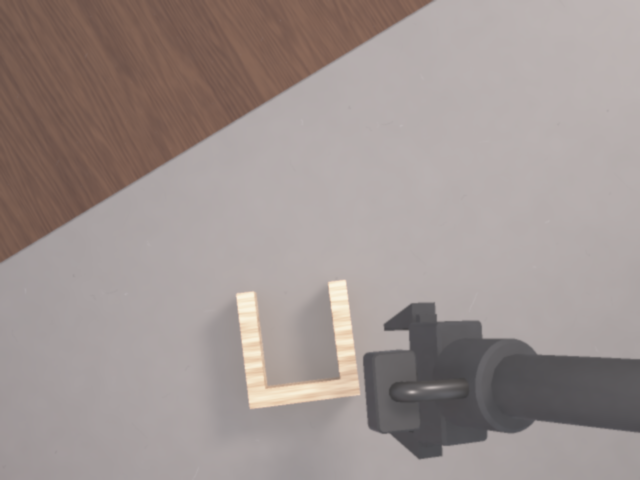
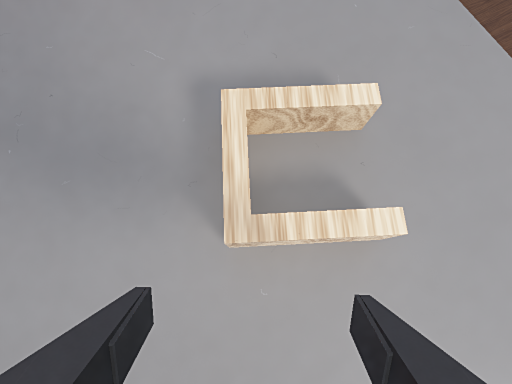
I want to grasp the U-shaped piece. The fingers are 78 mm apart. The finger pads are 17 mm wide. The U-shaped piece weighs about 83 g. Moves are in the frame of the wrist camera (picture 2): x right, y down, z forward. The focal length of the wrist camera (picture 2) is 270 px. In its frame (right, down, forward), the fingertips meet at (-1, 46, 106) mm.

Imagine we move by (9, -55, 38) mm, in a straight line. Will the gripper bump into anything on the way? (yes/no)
no

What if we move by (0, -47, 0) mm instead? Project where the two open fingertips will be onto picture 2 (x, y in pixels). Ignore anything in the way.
(152, 185) and (351, 192)

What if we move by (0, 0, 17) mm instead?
(167, 289) and (338, 295)
